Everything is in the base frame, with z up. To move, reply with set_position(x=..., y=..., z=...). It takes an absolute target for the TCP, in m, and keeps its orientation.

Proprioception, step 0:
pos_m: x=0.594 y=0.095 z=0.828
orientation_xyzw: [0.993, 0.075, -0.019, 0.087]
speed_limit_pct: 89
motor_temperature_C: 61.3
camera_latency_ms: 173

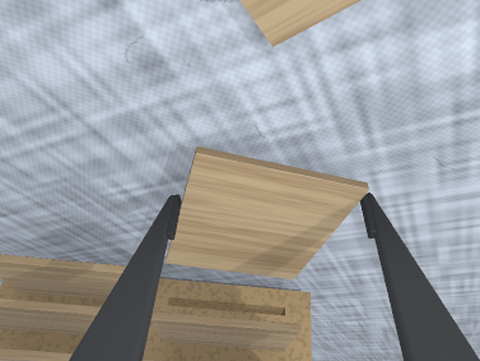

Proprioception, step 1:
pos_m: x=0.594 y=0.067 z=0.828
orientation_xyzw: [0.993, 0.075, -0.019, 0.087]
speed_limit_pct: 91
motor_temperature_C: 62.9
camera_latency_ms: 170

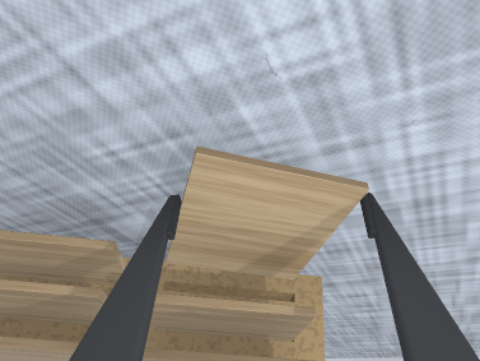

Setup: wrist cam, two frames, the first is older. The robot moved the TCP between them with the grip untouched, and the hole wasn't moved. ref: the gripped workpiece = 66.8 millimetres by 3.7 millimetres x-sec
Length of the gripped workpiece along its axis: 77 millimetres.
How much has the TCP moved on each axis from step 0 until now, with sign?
x=0.000 y=-0.028 z=0.000

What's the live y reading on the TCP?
0.067
